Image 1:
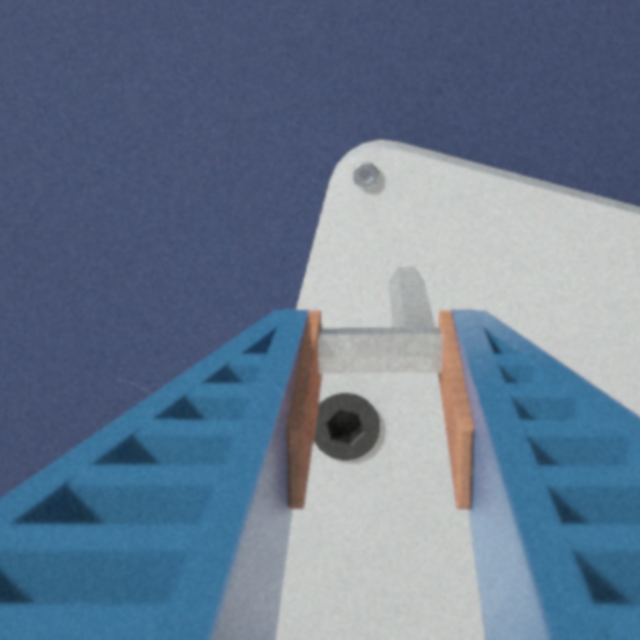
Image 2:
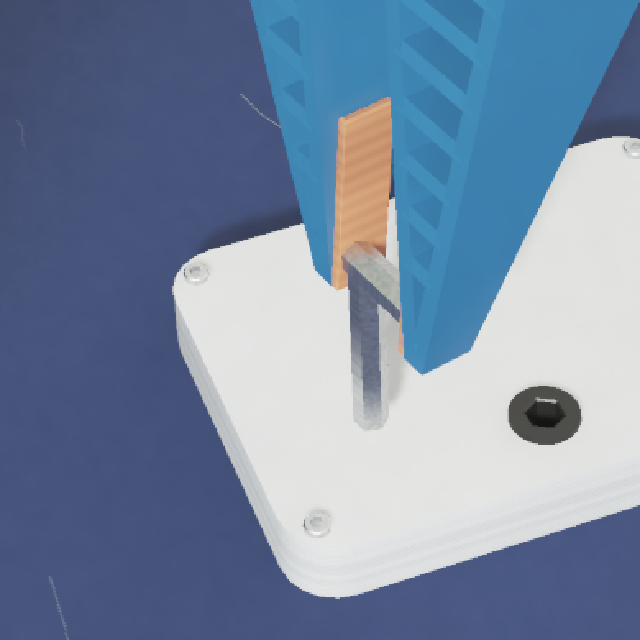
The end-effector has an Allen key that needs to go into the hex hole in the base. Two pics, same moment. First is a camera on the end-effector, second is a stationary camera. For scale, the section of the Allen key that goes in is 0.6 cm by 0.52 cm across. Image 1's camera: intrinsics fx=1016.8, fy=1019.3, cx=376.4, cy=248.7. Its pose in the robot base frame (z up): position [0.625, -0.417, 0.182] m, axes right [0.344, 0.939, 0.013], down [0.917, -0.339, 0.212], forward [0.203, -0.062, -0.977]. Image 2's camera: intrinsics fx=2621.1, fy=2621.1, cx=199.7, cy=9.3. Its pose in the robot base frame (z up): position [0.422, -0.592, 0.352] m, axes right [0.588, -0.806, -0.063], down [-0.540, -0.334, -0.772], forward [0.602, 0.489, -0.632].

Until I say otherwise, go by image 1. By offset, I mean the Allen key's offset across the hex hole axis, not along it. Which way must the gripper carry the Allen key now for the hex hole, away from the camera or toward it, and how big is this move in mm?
Away from the camera, 28.5 mm.
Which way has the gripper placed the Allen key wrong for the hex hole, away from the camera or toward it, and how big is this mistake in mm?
Toward the camera, 28.5 mm.
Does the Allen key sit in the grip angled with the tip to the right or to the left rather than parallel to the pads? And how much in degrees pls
0.9° left
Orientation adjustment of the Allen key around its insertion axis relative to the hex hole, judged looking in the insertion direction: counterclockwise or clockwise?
clockwise
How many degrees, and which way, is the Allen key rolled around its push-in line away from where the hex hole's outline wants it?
15.2° counterclockwise.
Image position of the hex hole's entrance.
(345, 428)
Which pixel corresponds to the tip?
(406, 281)
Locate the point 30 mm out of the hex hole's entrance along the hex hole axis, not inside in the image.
(341, 505)
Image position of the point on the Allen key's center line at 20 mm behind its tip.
(412, 315)
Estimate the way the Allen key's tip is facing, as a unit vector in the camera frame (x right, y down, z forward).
[-0.01, -0.21, 0.98]
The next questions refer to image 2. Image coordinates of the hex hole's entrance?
(544, 412)
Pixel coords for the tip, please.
(371, 419)
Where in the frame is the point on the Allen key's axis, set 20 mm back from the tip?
(368, 336)
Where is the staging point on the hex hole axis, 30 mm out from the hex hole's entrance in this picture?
(548, 288)
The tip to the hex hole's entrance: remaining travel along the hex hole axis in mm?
8.4 mm
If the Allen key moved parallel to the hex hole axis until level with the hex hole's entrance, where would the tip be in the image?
(372, 453)
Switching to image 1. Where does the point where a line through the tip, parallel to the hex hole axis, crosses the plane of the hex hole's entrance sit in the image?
(404, 269)
